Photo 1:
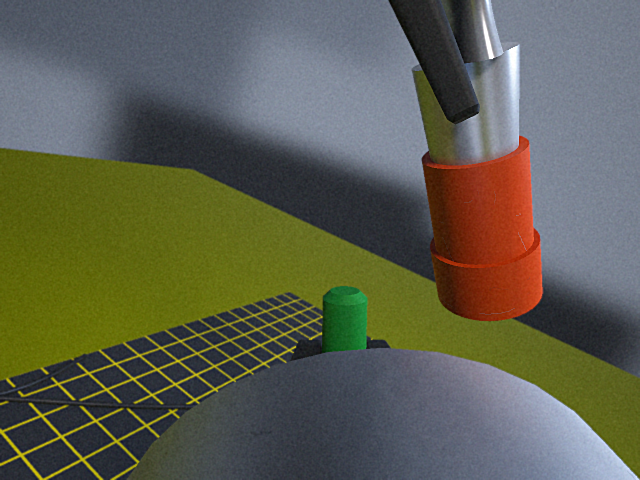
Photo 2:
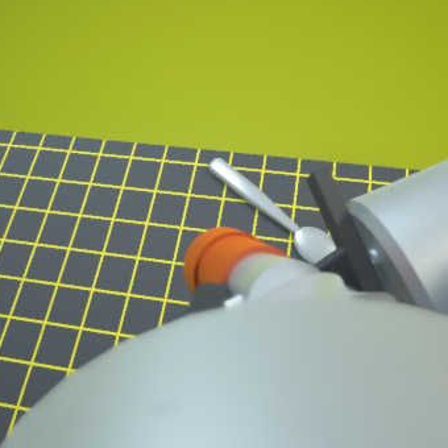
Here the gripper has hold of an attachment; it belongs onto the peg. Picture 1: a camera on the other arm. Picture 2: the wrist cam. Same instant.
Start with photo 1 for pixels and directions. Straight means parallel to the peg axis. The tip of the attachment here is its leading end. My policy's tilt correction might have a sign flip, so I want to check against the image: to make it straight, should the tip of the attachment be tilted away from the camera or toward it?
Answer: The tip should be tilted toward the camera.
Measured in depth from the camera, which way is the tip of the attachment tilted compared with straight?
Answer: Away from the camera
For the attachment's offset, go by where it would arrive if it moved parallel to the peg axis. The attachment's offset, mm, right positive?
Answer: 34.1 mm
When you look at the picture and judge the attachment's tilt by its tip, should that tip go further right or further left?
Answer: The tip should go further left.
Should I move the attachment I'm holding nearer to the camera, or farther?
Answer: I should move it farther.
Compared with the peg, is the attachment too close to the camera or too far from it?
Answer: Too close
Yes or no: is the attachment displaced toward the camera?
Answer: Yes
